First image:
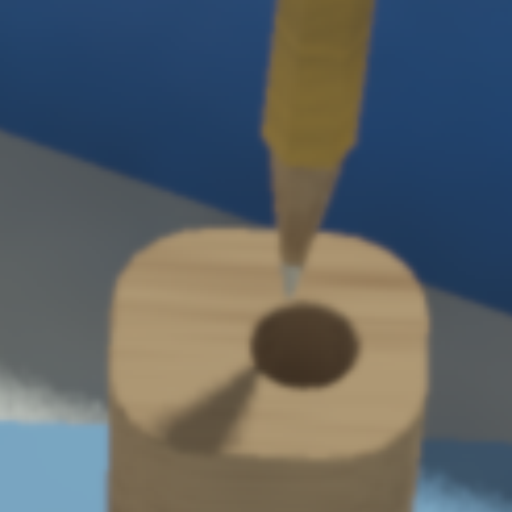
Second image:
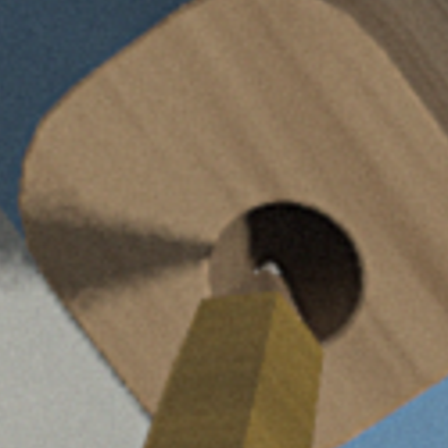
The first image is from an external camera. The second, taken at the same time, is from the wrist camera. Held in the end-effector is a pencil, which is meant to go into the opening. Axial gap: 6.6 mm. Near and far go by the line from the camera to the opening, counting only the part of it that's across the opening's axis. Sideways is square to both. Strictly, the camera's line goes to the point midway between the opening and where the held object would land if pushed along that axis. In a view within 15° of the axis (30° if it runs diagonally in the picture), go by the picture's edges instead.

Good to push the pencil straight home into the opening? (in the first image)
Not yet. Tilt the pencil's back end 3° left and 5° closer to the camera, pivoting on its leading end. Shift the pencil 2.0 mm right and 1.3 mm closer to the camera. Then guide it straight in.
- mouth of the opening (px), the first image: (303, 345)
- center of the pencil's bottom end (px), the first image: (288, 294)
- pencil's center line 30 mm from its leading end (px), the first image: (315, 81)
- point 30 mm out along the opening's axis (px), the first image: (316, 153)
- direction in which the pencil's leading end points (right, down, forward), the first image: [-0.09, 0.57, 0.82]
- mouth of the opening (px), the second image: (284, 278)
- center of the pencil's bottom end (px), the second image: (269, 270)
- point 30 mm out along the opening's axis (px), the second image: (213, 401)
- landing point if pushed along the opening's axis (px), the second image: (282, 248)
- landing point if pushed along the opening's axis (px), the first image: (286, 334)
